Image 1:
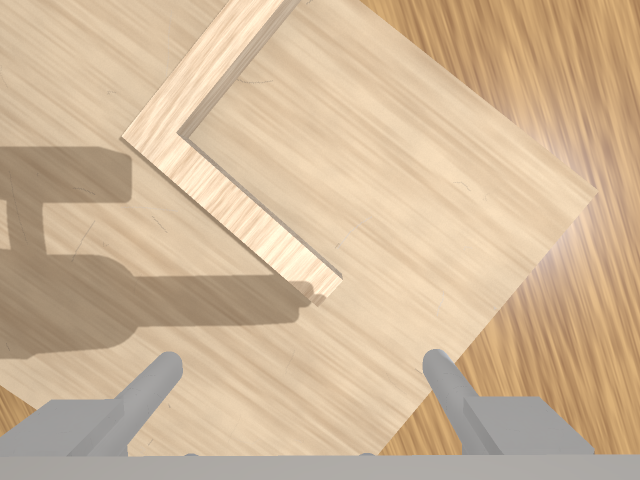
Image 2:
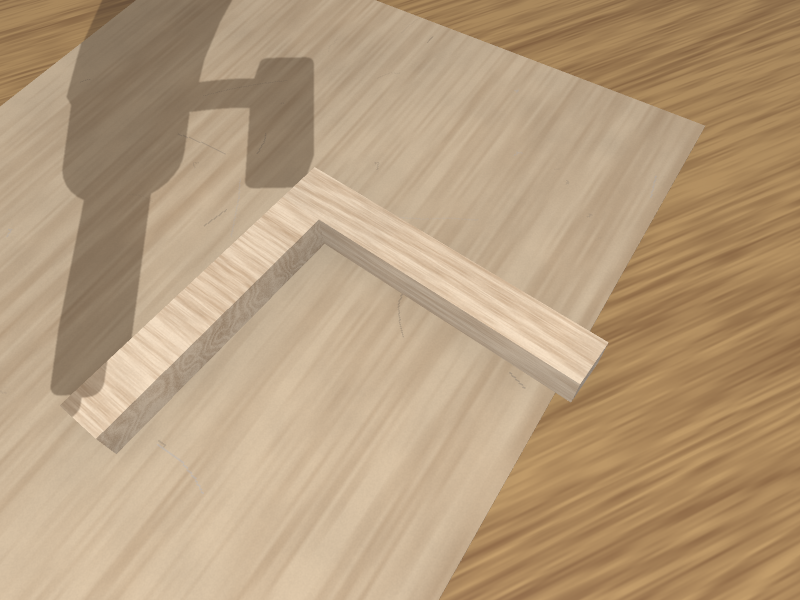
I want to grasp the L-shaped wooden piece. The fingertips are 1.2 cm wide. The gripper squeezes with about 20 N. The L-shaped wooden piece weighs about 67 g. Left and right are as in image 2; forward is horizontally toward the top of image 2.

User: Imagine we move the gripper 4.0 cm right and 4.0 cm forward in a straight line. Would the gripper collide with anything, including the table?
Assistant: No
